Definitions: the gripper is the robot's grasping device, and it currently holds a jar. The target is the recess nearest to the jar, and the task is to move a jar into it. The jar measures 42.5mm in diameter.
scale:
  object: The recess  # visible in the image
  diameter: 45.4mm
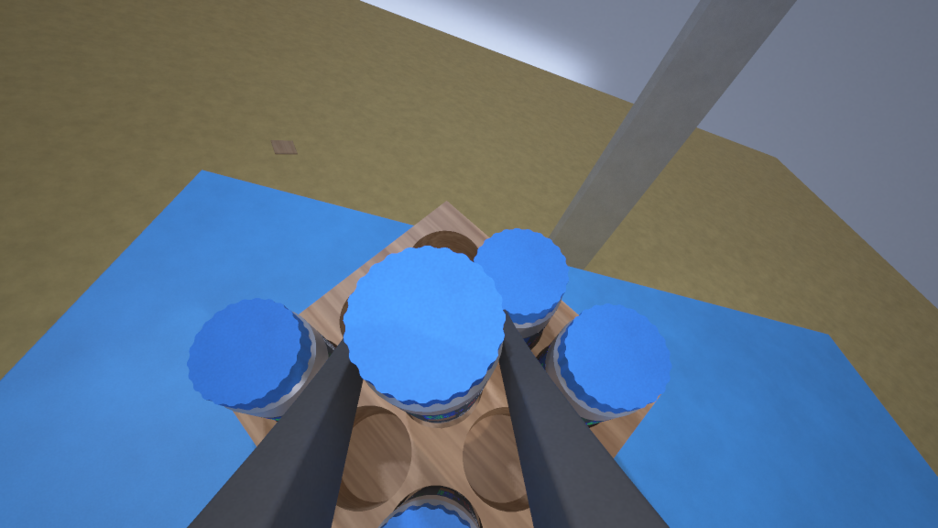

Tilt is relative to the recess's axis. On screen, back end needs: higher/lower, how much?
Higher, 3°
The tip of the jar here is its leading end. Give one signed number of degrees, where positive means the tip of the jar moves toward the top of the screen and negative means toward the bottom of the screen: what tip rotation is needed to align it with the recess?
-3
